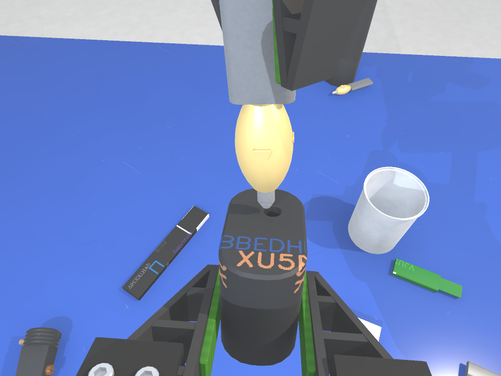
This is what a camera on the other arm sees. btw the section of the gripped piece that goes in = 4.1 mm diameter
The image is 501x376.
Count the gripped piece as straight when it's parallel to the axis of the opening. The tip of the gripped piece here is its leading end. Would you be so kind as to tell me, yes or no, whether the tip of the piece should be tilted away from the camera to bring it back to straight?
No
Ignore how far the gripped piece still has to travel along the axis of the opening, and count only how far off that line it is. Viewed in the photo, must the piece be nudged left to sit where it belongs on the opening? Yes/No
No
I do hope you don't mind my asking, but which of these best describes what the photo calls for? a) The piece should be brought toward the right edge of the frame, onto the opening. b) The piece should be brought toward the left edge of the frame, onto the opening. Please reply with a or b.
a
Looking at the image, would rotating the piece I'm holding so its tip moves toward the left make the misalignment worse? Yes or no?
No
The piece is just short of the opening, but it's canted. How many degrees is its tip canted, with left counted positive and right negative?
-4°
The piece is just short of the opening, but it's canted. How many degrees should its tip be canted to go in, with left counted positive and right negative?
+4°
